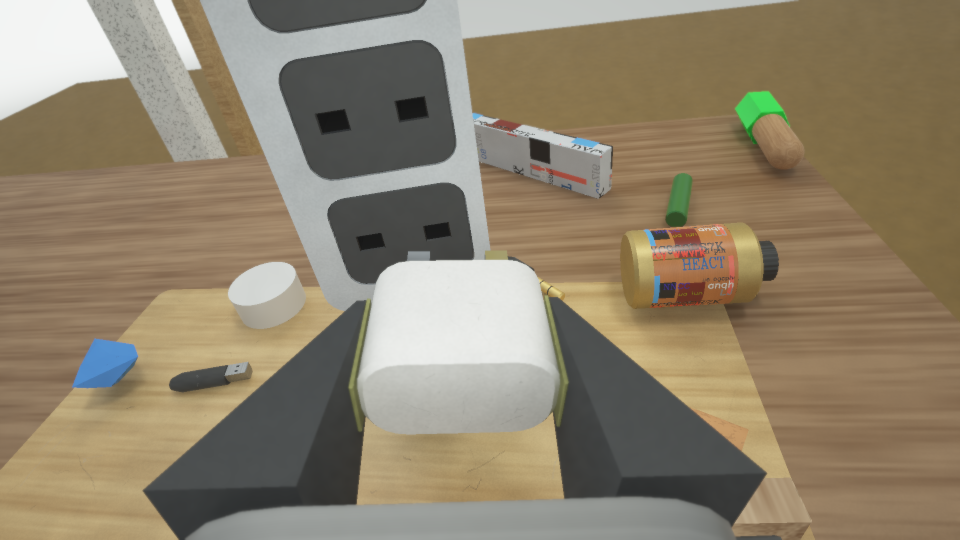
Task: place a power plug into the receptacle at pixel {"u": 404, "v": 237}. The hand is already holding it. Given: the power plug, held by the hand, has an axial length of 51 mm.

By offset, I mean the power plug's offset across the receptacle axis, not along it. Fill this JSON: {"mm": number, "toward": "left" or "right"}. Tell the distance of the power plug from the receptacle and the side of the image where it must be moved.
{"mm": 16.1, "toward": "left"}
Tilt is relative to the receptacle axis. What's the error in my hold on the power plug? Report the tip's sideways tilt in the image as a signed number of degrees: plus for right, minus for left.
4°
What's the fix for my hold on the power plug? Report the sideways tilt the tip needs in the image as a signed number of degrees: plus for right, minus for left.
-4°
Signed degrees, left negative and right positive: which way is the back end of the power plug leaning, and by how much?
-4°
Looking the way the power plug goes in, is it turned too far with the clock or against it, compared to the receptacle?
With it
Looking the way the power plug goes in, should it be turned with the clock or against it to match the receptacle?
Against it
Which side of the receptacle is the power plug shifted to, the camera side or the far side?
The camera side, 6.2 mm.
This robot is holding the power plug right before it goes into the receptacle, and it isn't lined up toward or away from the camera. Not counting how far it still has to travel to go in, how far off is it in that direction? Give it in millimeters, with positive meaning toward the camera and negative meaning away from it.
+6.2 mm
